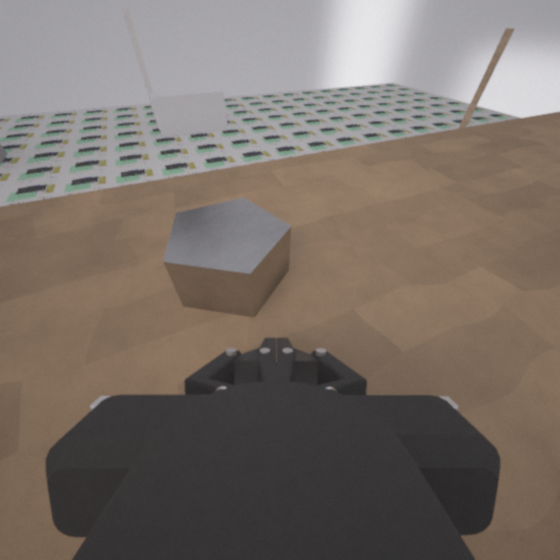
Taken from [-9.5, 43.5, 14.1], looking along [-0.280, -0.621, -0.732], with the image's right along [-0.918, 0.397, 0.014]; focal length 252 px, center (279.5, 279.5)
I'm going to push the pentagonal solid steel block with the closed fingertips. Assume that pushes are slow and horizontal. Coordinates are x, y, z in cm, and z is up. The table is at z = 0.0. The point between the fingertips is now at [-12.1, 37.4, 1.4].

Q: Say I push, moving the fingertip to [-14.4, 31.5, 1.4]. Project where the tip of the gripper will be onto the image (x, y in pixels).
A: [273, 267]

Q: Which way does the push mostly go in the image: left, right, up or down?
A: up

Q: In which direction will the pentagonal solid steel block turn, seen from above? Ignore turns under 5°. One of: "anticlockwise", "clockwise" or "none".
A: anticlockwise

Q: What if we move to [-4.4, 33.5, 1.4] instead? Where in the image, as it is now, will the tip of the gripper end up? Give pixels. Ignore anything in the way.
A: [122, 338]

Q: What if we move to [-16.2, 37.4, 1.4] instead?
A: [339, 323]

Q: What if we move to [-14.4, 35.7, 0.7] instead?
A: [299, 318]

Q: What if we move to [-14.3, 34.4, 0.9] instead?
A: [289, 303]
